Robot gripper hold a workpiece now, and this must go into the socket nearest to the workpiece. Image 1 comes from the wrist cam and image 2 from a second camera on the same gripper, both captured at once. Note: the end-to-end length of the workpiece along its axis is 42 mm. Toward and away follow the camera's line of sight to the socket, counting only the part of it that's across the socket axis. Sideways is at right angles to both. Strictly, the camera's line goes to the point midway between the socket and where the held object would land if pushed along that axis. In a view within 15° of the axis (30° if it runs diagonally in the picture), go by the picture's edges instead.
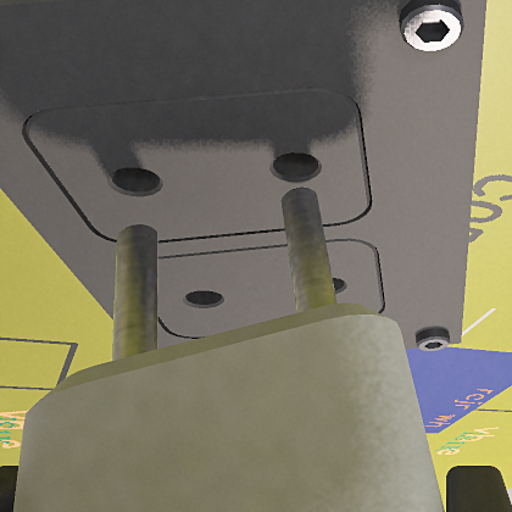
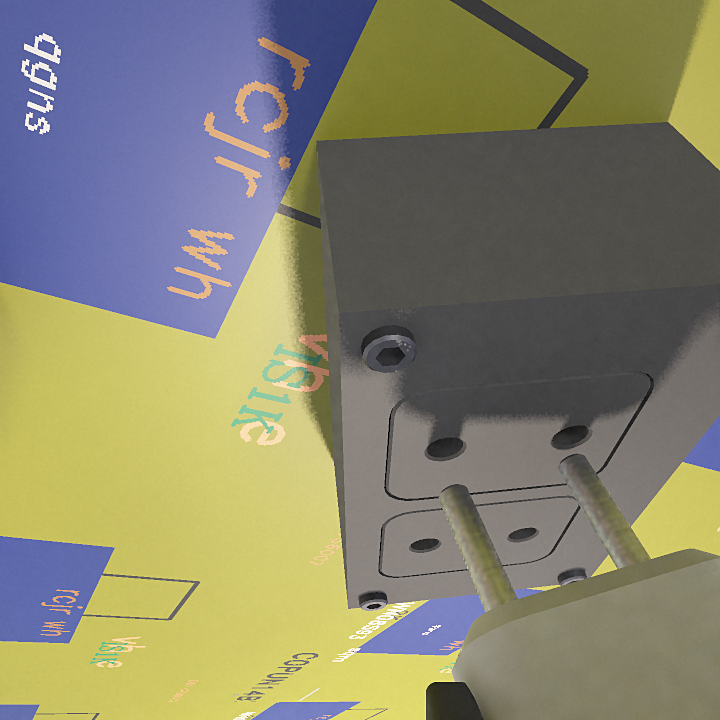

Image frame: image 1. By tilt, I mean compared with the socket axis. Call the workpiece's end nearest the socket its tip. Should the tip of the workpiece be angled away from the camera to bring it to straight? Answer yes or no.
no
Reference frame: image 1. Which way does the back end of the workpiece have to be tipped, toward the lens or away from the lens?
Away from the lens
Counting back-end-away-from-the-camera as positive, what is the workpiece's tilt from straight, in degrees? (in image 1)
-3 degrees
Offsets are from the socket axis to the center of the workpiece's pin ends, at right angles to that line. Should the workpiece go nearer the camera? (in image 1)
Yes
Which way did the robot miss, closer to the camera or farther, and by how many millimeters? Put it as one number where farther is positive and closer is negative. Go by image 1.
+2.9 mm
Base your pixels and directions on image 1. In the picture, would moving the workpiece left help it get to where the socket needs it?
Yes
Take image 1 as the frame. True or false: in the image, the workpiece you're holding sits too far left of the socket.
False
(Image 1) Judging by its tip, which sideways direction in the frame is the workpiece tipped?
Left
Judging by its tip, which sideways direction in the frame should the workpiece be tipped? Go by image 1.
Right
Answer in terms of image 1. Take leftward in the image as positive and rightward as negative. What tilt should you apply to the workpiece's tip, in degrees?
-9°
